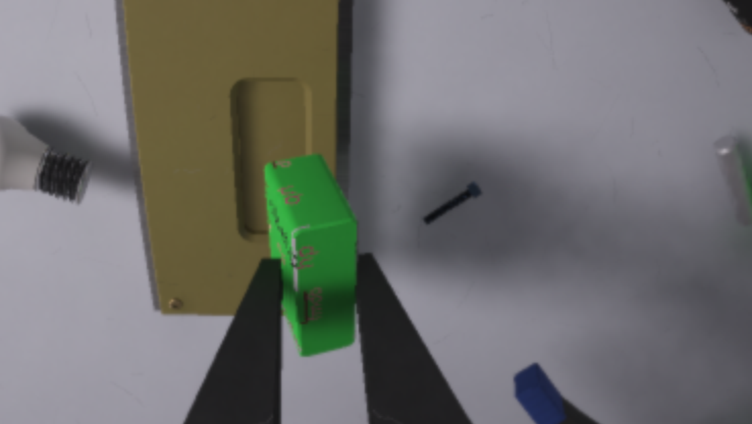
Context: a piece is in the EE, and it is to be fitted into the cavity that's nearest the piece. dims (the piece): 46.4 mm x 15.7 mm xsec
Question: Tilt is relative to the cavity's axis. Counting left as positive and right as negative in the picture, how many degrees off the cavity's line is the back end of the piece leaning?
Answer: -16.3°
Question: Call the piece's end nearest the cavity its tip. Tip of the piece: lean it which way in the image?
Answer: Right
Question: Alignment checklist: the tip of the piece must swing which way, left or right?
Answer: right
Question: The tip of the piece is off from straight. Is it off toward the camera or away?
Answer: toward
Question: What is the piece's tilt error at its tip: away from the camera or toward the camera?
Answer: The tip is off by 7.8° toward the camera.
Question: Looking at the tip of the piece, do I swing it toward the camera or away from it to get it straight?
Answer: Away
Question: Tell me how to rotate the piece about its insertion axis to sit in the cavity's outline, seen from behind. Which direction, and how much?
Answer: Clockwise, 2.4 degrees
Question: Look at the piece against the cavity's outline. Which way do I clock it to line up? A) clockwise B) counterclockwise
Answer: A
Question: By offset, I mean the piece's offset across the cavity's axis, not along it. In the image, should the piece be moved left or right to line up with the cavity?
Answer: Left
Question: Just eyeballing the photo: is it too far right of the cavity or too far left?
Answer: It's too far right.
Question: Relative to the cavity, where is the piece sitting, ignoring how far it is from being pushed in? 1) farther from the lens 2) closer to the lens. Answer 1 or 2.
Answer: 1
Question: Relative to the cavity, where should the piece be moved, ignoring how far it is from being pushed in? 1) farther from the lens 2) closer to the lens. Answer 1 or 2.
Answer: 2
